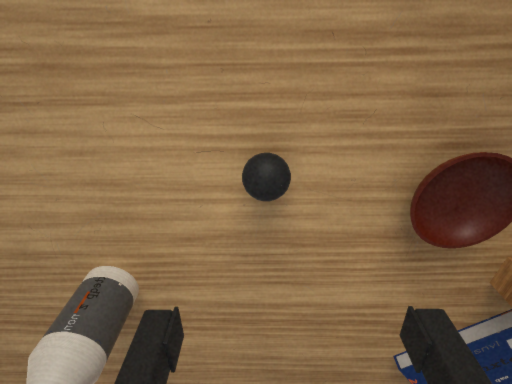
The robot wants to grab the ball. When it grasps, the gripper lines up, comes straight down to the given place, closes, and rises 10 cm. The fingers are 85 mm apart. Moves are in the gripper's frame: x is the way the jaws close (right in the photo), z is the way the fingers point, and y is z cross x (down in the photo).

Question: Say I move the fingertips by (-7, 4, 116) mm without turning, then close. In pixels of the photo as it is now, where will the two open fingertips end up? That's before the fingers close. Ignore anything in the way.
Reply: (209, 191) and (326, 189)

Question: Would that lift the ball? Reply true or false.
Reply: false
